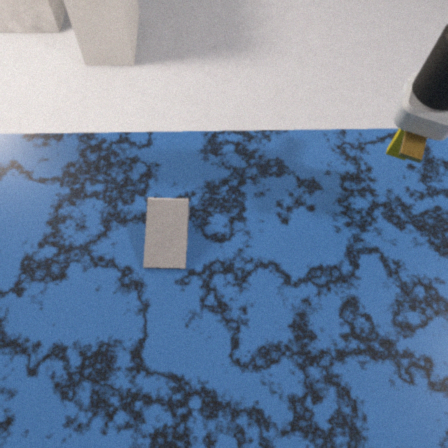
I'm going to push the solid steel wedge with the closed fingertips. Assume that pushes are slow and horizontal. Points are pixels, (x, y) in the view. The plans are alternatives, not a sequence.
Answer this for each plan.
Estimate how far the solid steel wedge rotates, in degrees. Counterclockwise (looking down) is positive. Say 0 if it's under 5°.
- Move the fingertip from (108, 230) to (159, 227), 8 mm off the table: 0
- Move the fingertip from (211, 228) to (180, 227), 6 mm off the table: 0
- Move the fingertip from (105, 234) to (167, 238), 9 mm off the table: 40
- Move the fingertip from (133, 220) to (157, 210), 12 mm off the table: -26
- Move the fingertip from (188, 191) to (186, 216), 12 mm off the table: -22
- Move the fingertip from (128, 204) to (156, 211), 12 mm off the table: -20
